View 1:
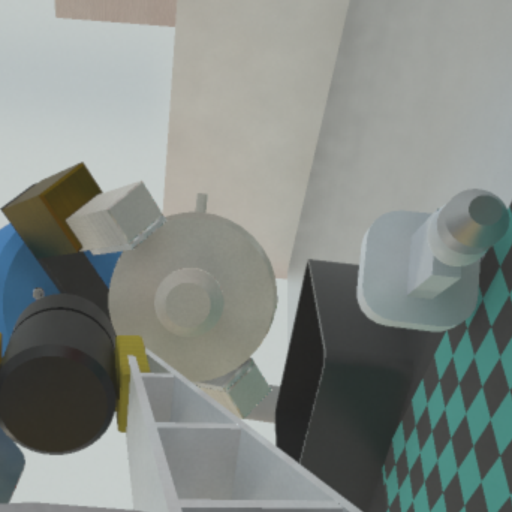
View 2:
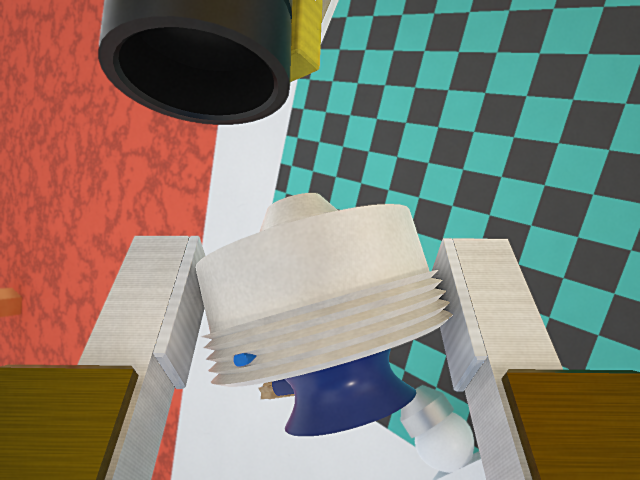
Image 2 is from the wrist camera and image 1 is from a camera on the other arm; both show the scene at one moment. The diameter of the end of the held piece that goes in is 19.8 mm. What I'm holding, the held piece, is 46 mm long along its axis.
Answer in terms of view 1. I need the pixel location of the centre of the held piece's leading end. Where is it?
[187, 305]
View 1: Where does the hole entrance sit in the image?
[64, 342]
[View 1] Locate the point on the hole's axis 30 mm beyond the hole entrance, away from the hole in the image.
[70, 305]
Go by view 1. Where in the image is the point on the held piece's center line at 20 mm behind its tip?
[191, 298]
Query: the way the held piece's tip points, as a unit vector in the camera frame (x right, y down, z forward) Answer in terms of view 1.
[-0.15, 0.19, -0.97]
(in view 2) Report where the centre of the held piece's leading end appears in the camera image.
[293, 203]
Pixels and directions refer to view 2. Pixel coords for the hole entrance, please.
[200, 82]
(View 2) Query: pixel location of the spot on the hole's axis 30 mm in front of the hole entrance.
[186, 277]
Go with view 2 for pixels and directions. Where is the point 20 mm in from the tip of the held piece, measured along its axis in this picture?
[317, 288]
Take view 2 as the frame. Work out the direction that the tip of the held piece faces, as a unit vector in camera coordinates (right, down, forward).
[-0.27, -0.95, 0.16]
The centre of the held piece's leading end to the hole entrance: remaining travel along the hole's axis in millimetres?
9.8 mm
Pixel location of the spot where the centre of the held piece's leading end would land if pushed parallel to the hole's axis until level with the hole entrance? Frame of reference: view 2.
[294, 163]
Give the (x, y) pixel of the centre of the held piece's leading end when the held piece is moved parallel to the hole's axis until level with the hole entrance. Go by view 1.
[191, 317]
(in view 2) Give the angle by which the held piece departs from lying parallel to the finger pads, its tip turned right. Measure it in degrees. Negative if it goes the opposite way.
-16
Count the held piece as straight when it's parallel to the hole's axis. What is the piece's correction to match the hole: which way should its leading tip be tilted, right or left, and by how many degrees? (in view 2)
Right, 16 degrees
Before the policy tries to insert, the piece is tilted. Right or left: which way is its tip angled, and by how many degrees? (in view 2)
Left, 16 degrees
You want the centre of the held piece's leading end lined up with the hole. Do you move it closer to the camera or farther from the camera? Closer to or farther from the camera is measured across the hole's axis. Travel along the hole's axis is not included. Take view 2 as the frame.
closer
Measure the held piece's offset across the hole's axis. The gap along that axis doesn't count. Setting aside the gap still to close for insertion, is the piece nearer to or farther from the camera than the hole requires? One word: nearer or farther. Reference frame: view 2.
farther
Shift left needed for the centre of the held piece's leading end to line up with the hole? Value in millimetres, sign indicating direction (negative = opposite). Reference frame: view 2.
+17.9
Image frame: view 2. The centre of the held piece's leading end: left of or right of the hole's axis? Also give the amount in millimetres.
17.9 mm right
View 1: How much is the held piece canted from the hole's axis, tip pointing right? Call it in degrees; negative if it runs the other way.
-9
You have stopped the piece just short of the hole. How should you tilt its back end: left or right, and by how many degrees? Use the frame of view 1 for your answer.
Left, 9°
